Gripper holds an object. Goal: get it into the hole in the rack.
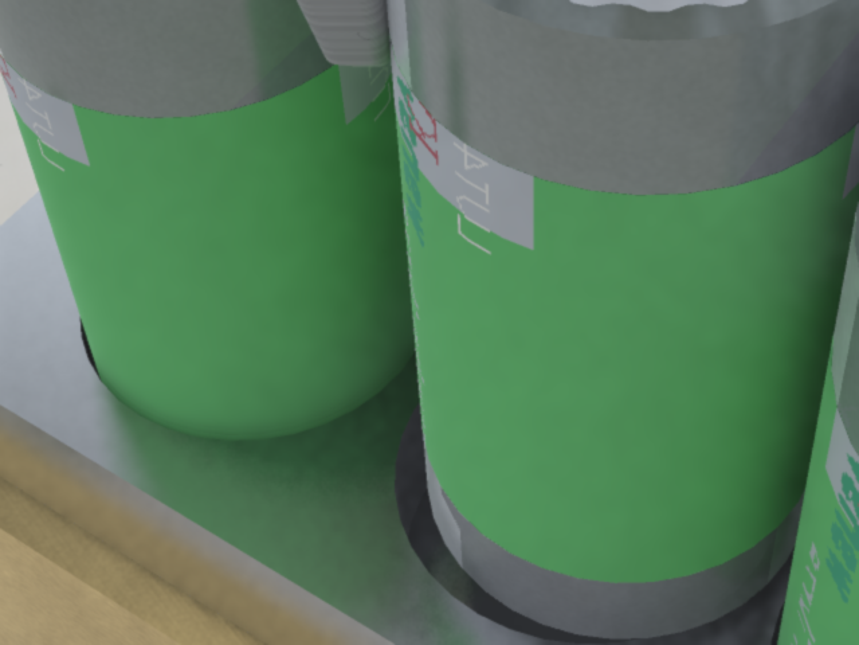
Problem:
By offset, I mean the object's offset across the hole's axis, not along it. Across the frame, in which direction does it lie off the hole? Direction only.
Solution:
right

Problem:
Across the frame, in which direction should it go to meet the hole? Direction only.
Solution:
left

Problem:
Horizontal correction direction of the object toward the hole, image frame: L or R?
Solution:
L

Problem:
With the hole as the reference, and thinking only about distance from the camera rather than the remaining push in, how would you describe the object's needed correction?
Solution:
Further from the camera
